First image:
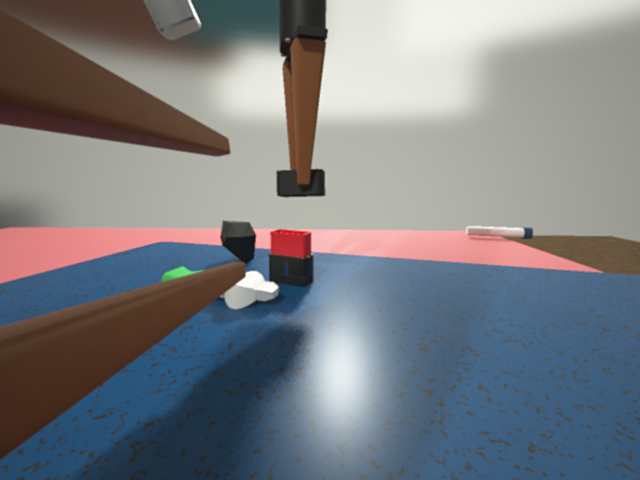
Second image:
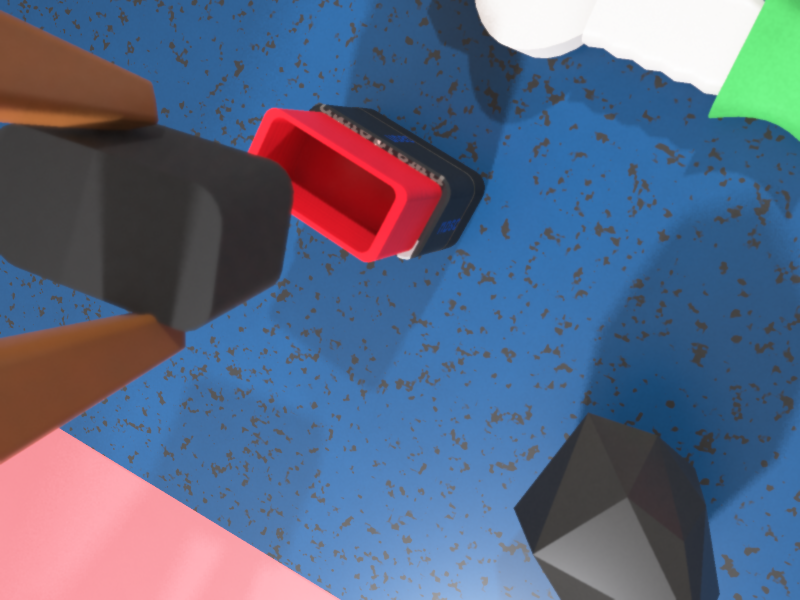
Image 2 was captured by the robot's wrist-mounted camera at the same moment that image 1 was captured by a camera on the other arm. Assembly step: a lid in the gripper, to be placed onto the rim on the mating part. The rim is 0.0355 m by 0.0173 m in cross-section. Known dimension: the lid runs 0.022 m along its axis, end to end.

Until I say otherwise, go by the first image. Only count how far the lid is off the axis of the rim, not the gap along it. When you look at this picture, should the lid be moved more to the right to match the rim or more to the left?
left
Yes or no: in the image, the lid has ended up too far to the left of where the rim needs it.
No
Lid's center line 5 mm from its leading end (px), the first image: (301, 190)
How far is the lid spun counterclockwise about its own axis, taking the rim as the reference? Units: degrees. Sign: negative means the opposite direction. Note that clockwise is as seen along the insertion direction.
14
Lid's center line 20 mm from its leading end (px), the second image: (105, 224)
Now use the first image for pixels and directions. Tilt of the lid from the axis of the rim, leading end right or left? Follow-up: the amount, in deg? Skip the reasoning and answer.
Right, 1 degree
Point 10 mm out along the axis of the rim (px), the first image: (290, 220)
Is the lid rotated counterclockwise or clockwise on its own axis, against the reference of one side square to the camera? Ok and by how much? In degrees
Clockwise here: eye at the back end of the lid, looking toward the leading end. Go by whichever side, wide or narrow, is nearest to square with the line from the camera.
Clockwise, 13 degrees
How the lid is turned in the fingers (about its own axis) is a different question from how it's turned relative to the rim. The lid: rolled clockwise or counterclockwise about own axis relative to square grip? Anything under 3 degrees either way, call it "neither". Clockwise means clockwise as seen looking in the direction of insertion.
Clockwise
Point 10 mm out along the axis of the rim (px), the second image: (296, 186)
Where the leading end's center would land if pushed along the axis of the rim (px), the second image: (278, 191)
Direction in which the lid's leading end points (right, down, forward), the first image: [0.01, 1.00, 0.06]
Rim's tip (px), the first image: (290, 231)
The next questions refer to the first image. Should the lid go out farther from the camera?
No
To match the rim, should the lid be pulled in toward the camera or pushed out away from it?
Pulled in
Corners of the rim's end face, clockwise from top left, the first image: (269, 231), (278, 228), (312, 231), (304, 234)
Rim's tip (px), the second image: (320, 184)
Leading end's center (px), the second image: (183, 199)
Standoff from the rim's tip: 32.3 mm
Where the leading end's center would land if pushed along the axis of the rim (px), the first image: (301, 231)
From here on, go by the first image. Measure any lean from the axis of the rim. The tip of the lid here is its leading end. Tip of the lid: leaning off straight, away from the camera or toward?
Toward
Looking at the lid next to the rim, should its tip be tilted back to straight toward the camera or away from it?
Its tip should be tilted back away from the camera.
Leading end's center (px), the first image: (301, 195)
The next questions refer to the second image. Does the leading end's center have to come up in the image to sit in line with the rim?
Yes
